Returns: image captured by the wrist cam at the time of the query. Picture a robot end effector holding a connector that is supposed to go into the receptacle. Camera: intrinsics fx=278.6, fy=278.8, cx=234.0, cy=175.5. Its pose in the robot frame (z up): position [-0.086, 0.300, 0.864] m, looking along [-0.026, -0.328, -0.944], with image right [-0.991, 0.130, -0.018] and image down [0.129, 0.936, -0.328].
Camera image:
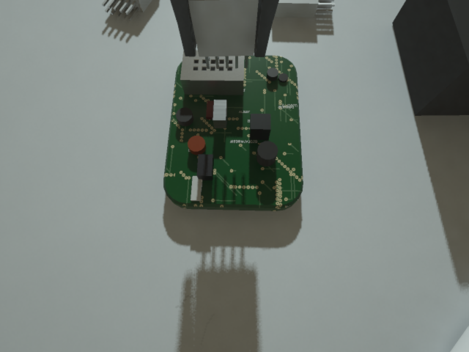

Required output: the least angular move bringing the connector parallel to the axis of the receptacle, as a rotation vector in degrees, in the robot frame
[4, 0, 0]

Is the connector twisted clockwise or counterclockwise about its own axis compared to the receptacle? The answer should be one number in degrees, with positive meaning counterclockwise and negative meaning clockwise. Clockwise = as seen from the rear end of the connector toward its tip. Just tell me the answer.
+3

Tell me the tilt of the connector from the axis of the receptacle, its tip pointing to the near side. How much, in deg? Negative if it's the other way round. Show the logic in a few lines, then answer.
Tip at [227, 63]
20 mm back along its center line: [224, 19]
If it were straight, that would be at [224, 16]
The difference has a component of 3.3 px to the near side
At about 2.5 px/mm, that's 3.3 / 2.5 = 1.3 mm
Its rear end leans asin(1.3 / 20) = 4° that way, so its tip points to the far side
So: -4

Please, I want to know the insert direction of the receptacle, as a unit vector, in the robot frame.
[0.00, 0.00, -1.00]

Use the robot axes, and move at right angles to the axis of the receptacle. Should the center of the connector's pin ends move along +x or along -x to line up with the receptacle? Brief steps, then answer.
Move right ≈ -5.6 mm, along [-1.00, 0.04, 0.00]
Move to the far side ≈ 7.5 mm, along [-0.04, -1.00, 0.00]
x: -5.6 × -1.0 + 7.5 × -0.04 = 5.3 mm
So: +x

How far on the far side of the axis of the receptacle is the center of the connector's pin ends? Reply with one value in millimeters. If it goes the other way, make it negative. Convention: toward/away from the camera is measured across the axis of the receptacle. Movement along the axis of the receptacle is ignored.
-7.5

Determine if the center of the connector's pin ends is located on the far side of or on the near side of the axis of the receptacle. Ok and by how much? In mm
near side, 7.5 mm

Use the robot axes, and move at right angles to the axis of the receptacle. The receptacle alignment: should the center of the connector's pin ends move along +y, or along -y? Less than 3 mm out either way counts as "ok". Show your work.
Move right ≈ -5.6 mm, along [-1.00, 0.04, 0.00]
Move to the far side ≈ 7.5 mm, along [-0.04, -1.00, 0.00]
y: -5.6 × 0.04 + 7.5 × -1.0 = -7.7 mm
So: -y

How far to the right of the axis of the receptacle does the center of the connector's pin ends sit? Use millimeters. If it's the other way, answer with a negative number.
+5.6

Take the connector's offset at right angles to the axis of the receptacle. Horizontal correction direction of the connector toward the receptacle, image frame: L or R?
L

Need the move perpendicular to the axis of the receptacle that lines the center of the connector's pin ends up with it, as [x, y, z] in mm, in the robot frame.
[5.4, -7.7, 0.0]

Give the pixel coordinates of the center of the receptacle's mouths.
[212, 65]

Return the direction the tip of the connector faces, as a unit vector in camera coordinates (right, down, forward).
[0.01, 0.27, 0.96]

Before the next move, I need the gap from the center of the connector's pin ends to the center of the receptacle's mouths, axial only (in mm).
8.8 mm
